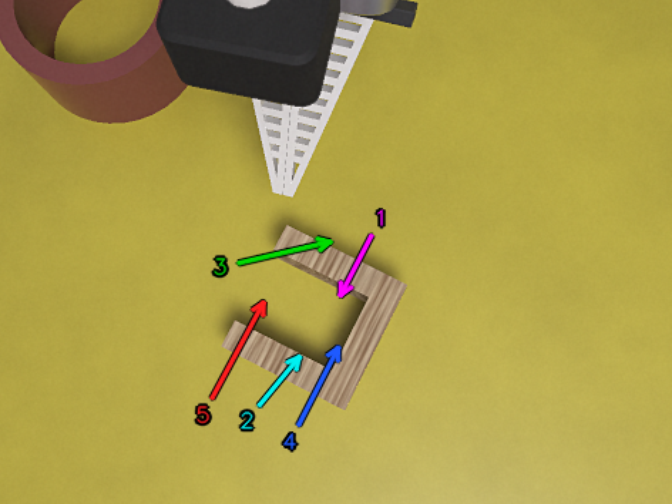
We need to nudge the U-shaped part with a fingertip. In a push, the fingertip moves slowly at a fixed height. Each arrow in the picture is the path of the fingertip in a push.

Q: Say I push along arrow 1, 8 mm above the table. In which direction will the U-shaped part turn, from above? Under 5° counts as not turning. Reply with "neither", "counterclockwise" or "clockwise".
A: neither
